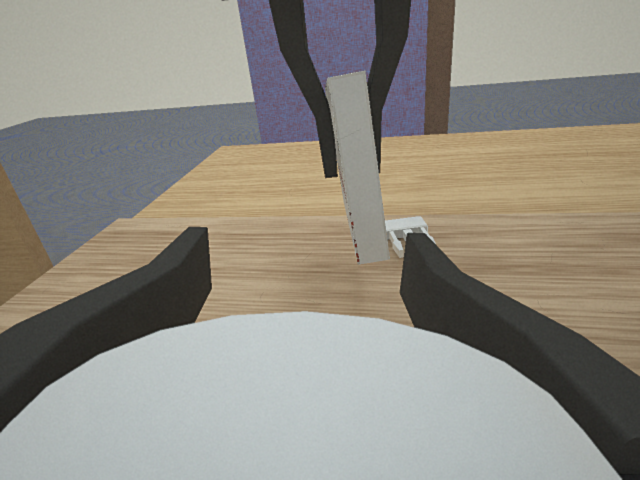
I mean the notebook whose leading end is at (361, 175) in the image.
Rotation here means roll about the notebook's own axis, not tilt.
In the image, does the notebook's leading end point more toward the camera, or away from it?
toward
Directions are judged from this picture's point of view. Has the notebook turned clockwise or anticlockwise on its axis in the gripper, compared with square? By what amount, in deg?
5 deg anticlockwise
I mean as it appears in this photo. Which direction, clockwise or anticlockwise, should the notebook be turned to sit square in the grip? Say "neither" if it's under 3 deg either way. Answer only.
clockwise
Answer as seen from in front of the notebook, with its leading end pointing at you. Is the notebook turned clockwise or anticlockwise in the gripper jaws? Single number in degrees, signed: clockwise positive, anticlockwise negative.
-5
